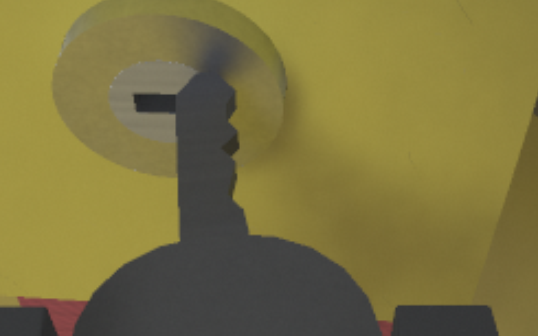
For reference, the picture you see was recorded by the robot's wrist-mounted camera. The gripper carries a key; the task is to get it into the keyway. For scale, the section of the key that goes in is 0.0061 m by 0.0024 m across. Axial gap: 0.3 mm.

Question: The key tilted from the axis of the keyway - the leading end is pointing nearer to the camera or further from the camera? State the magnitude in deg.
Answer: 4° further
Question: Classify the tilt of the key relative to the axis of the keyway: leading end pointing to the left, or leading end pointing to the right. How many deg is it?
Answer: 9° left
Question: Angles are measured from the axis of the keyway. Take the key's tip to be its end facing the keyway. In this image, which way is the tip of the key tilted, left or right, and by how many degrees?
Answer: Left, 9 degrees
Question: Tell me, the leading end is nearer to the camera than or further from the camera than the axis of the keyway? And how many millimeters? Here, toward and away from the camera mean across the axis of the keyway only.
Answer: 4.7 mm nearer
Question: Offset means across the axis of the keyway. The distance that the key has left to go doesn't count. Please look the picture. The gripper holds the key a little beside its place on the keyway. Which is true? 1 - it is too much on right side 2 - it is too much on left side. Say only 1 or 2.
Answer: 1
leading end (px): (206, 81)
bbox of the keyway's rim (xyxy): [132, 92, 198, 114]
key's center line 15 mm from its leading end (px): (213, 194)
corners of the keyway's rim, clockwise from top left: (132, 92), (196, 94), (198, 114), (136, 112)
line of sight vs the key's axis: 42°
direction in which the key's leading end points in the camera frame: [-0.11, -0.85, 0.52]
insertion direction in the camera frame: [0.07, -0.86, 0.50]
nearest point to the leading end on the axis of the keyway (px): (165, 105)
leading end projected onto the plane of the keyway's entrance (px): (207, 78)
